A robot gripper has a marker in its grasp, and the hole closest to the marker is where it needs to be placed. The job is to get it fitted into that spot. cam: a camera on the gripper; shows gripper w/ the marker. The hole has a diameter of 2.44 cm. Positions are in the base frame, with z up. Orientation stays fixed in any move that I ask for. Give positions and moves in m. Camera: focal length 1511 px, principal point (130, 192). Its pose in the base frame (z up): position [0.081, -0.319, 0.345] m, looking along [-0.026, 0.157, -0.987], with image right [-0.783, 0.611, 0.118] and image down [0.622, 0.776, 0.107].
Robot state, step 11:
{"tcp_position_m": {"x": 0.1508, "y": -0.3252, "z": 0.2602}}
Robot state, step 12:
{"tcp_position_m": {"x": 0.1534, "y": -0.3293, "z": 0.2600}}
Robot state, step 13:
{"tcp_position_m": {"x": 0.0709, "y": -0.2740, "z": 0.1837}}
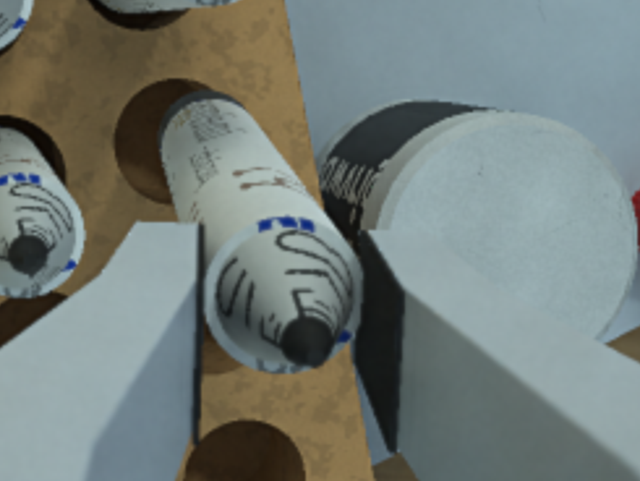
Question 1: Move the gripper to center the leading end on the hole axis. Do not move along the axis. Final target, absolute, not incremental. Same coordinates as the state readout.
{"x": 0.0741, "y": -0.2737, "z": 0.1837}
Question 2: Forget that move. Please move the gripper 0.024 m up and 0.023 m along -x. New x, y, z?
{"x": 0.0479, "y": -0.2740, "z": 0.2077}
